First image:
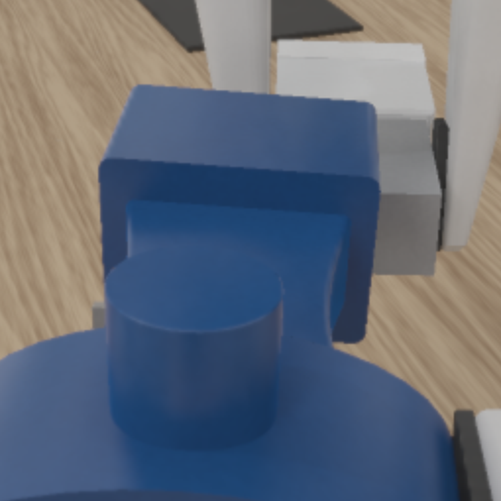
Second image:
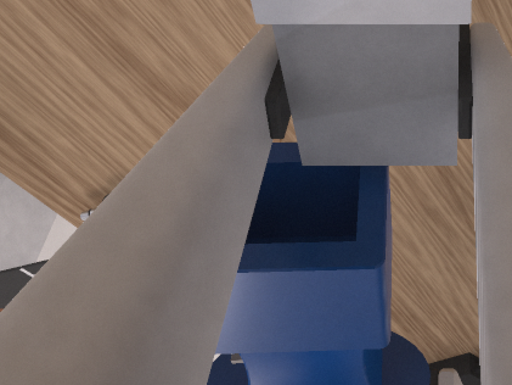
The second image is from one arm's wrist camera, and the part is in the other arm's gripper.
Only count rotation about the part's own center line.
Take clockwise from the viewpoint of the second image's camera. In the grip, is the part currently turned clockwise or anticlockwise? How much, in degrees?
4 degrees anticlockwise
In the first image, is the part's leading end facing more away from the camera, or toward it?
away
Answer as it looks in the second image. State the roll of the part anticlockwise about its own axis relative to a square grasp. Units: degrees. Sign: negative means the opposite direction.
4
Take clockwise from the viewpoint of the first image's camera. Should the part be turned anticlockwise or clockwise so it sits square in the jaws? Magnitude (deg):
4 degrees anticlockwise
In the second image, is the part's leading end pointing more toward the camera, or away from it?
toward
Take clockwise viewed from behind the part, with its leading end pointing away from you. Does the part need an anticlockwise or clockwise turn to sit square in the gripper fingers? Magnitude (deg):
4 degrees anticlockwise
